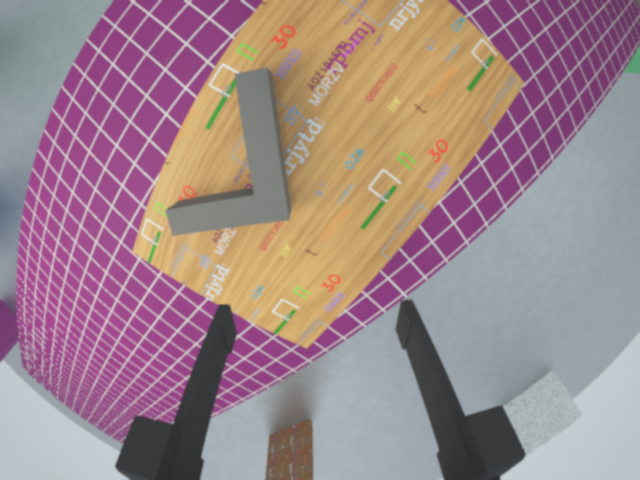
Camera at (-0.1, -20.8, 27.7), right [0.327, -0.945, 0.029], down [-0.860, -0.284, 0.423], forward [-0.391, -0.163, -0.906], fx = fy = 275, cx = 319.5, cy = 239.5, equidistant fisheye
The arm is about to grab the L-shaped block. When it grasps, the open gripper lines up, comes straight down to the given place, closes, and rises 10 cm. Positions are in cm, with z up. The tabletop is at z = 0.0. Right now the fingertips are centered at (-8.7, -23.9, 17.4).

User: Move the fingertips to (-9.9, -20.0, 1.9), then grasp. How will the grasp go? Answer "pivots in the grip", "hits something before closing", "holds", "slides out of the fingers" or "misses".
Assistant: hits something before closing
